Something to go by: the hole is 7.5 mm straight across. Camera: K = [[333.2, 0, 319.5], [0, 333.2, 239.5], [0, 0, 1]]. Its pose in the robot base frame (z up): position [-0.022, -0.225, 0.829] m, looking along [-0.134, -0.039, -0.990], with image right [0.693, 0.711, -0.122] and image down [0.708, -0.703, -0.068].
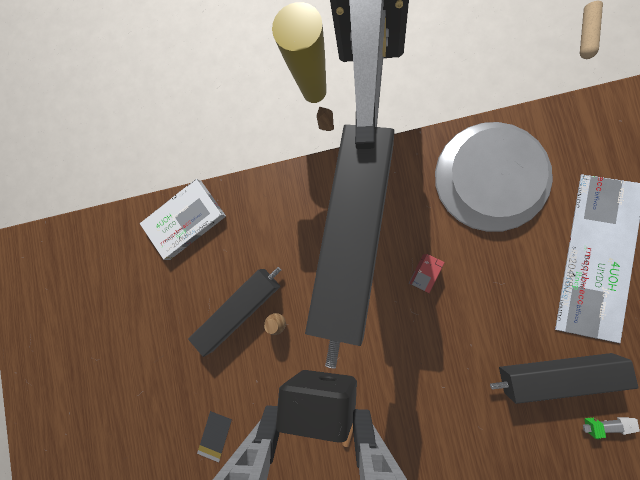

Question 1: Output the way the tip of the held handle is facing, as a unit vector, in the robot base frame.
[0.59, -0.81, 0.07]

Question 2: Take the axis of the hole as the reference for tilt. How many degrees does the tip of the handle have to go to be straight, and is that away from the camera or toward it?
3°, toward the camera

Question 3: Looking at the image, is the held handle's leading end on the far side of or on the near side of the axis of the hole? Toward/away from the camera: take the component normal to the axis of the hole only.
far side

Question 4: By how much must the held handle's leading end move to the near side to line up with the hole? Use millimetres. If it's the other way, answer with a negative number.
23.6

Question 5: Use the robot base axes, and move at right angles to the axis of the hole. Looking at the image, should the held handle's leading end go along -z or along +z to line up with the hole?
+z

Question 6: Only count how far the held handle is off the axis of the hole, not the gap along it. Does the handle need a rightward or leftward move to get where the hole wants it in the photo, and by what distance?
Leftward, 1.0 mm

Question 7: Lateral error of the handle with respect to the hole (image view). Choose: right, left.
Right

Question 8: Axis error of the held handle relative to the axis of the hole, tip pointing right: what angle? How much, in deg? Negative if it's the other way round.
-6

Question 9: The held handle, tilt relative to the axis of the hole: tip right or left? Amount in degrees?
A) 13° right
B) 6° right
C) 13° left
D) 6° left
D

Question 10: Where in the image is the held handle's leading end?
(330, 366)

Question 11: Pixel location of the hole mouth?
(327, 378)

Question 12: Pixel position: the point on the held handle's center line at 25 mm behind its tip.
(338, 318)

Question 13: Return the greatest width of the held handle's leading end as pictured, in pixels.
11 px

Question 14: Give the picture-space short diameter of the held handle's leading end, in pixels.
3 px

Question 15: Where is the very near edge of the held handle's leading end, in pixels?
(330, 368)

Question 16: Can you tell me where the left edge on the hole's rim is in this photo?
(319, 377)

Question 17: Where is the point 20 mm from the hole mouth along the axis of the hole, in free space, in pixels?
(330, 332)

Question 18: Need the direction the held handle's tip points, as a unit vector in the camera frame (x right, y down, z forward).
[-0.18, 0.98, -0.11]

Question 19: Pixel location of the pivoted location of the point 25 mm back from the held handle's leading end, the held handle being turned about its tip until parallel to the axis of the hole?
(333, 317)

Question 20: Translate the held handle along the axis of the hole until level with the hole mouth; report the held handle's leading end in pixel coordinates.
(330, 368)
